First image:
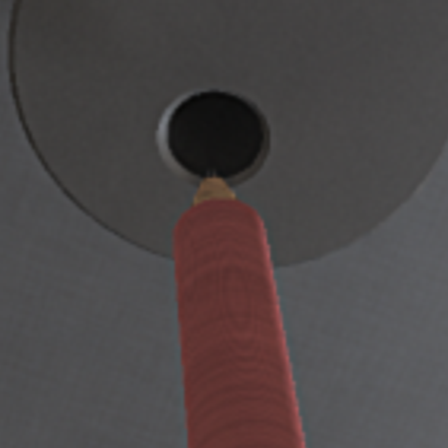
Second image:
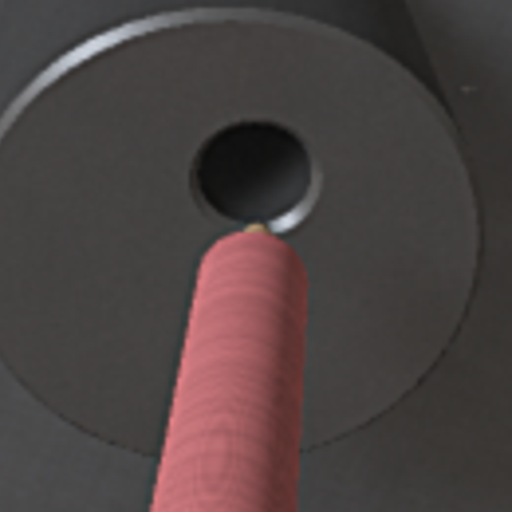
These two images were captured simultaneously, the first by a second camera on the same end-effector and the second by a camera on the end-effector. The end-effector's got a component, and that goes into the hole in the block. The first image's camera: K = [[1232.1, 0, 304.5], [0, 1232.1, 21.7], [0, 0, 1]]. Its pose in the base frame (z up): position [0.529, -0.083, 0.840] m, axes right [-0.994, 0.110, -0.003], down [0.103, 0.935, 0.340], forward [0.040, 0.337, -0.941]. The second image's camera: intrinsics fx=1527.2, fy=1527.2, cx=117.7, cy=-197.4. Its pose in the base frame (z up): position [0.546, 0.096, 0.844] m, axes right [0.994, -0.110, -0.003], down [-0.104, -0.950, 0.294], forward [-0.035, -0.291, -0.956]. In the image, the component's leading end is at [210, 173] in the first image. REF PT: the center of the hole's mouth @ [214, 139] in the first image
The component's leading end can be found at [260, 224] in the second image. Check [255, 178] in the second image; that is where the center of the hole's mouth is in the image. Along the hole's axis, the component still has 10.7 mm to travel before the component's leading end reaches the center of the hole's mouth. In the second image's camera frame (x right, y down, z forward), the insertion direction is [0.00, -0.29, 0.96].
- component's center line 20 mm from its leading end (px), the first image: [222, 262]
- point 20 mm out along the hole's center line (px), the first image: [203, 203]
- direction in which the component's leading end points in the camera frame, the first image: [-0.14, -0.45, 0.88]
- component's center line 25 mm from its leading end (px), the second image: [247, 330]
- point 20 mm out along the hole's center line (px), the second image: [270, 271]
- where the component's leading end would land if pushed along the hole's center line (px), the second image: [253, 177]
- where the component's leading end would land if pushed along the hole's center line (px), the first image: [216, 140]
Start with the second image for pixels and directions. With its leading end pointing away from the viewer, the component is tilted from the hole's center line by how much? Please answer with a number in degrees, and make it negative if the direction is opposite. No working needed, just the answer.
9
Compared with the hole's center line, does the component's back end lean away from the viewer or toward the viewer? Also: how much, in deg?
9° toward
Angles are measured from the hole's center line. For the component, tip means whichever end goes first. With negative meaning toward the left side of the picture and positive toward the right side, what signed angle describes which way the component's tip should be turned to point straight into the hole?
-7°
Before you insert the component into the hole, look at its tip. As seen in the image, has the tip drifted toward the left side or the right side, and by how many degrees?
The right side, 7 degrees
